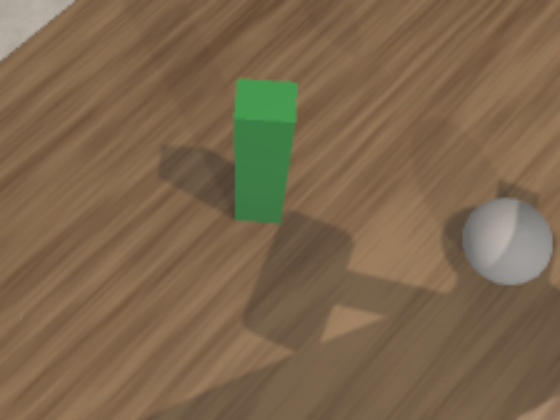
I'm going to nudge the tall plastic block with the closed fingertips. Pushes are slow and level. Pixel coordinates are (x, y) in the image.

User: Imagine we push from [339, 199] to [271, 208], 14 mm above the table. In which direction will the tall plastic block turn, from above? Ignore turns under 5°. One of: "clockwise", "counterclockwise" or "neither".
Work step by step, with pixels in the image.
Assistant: In the image, it goes mostly left.
The center of mass is at [261, 161]. Projected to the push's height, it's at [259, 196].
The push's line passes below the center of mass.
Pushing left, below the center of mass, turns it clockwise.
Answer: clockwise
